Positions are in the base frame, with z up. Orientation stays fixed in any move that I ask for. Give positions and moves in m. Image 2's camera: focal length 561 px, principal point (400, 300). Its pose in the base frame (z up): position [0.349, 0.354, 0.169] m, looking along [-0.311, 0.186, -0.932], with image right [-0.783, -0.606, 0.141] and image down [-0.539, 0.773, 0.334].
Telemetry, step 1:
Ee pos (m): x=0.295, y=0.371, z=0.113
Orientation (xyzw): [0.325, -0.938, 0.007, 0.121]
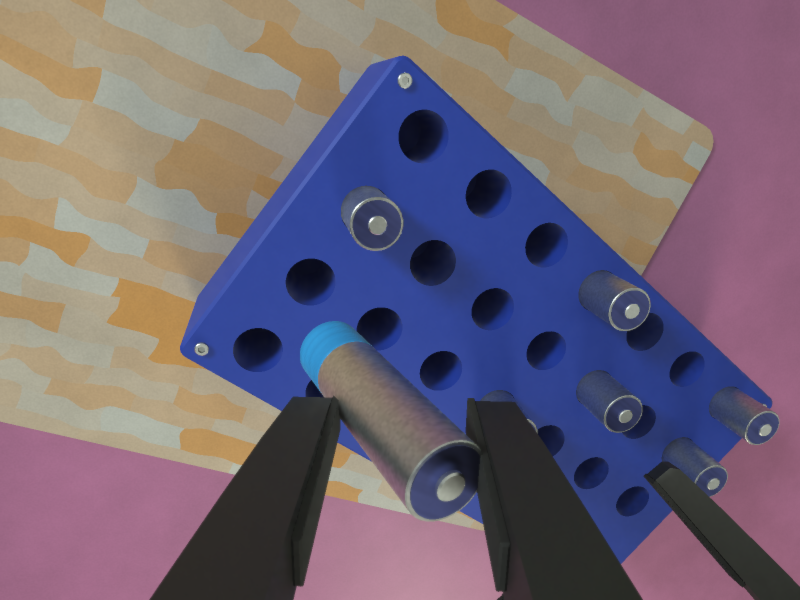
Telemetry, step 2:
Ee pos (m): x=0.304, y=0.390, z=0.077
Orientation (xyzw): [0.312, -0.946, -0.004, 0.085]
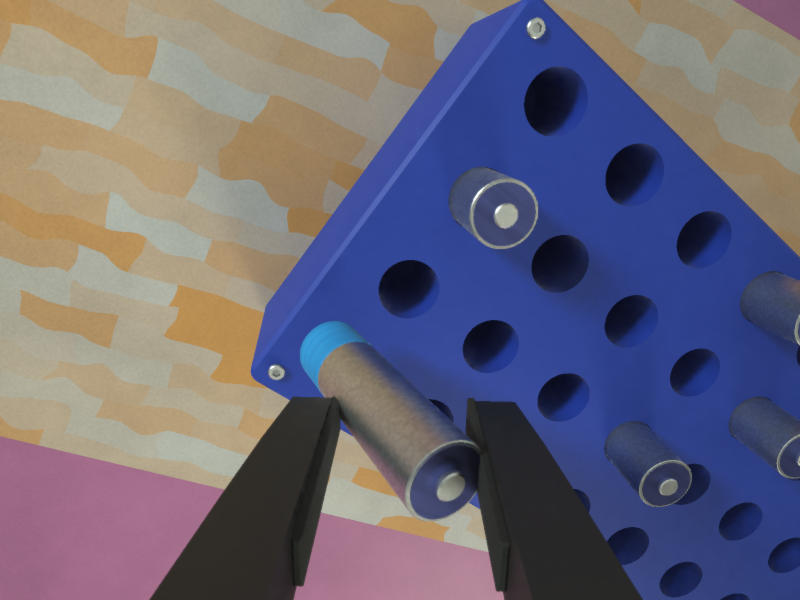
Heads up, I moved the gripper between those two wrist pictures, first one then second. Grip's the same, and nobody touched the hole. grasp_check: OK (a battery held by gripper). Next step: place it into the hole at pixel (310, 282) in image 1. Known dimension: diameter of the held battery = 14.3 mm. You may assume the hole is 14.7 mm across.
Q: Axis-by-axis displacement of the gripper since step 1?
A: x=0.009, y=0.019, z=-0.036

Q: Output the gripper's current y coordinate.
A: 0.390

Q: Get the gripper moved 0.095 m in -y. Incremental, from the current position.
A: x=0.000, y=-0.095, z=0.000
